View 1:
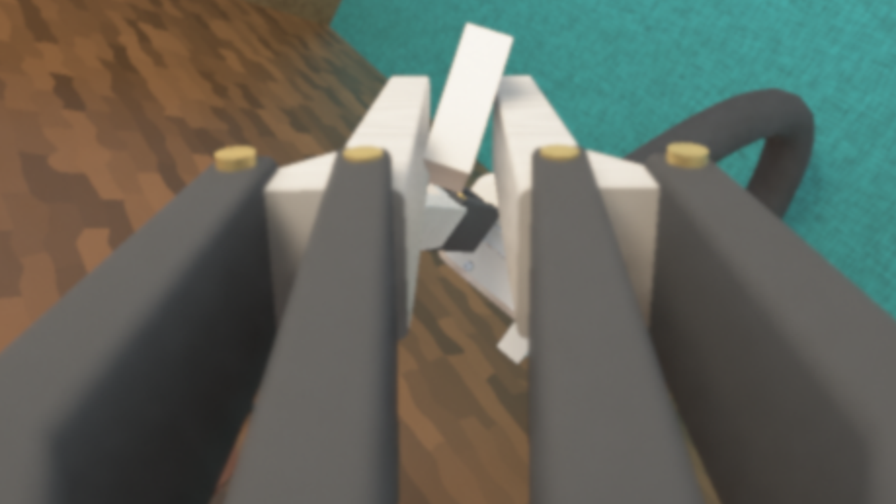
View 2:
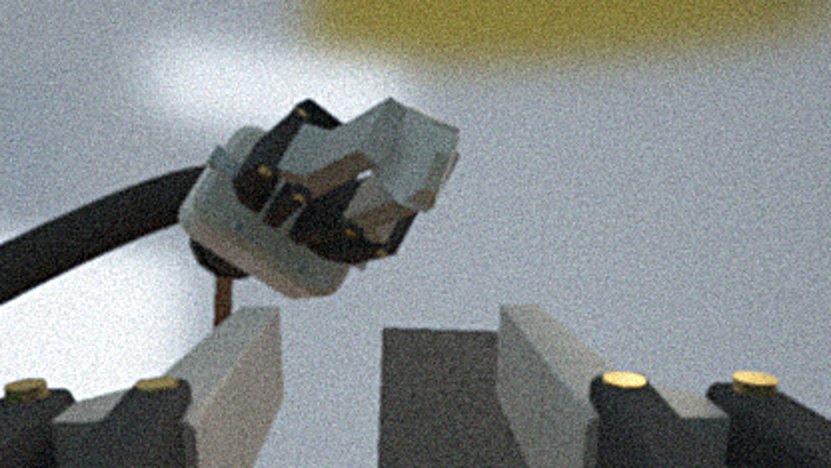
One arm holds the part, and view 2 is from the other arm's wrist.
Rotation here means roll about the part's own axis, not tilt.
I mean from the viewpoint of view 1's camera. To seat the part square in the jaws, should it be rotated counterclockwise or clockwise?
counterclockwise

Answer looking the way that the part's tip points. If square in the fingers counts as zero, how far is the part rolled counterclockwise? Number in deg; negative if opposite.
-18

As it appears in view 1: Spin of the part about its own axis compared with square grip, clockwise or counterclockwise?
clockwise

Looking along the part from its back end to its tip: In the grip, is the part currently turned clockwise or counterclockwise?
clockwise
